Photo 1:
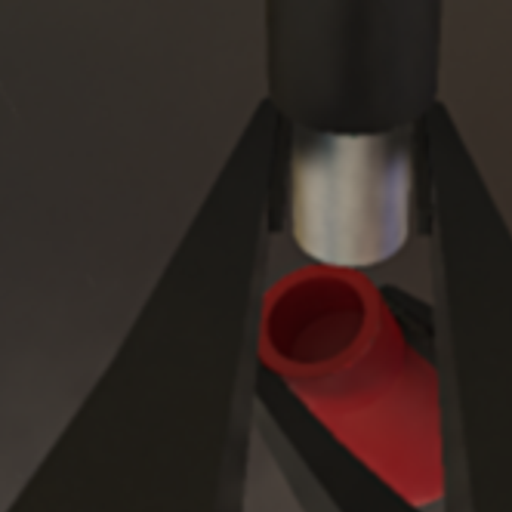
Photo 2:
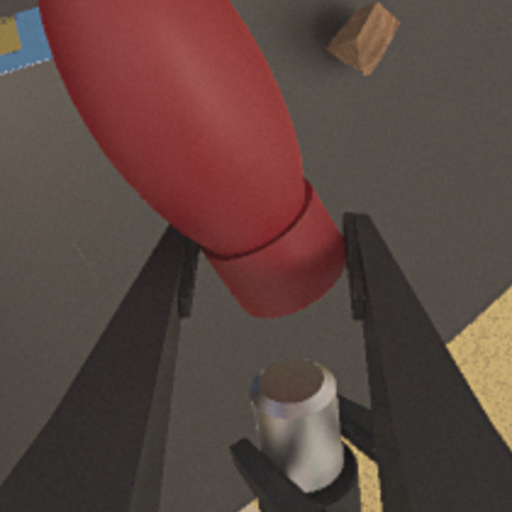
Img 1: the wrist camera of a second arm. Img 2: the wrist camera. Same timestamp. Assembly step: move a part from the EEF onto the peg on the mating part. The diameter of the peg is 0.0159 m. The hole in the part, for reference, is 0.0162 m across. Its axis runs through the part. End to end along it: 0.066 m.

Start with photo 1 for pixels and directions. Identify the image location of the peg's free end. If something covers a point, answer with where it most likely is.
(350, 237)
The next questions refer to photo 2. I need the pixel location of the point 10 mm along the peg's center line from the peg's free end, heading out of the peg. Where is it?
(285, 341)
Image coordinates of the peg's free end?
(291, 380)
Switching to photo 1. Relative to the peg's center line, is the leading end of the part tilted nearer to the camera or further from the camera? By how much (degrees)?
12 degrees nearer
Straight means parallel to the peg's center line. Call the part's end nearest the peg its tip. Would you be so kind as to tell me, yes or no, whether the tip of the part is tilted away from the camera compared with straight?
No
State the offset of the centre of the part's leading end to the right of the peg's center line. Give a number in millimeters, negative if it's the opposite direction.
-5.2
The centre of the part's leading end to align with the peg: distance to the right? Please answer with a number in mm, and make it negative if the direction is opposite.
5.2
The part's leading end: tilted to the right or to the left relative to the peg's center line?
left
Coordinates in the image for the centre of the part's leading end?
(315, 319)
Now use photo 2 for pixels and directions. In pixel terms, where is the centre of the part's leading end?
(293, 273)
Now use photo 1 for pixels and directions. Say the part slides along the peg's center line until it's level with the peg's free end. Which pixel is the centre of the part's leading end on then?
(313, 223)
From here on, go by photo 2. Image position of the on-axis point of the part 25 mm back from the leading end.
(222, 165)
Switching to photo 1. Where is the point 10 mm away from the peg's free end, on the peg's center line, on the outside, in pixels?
(349, 285)
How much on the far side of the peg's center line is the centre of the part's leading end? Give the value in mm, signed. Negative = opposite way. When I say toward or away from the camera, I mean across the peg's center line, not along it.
2.9
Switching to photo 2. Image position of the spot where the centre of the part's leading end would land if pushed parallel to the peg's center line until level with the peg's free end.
(304, 359)
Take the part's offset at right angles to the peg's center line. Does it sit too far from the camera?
Yes.
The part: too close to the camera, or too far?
Too far
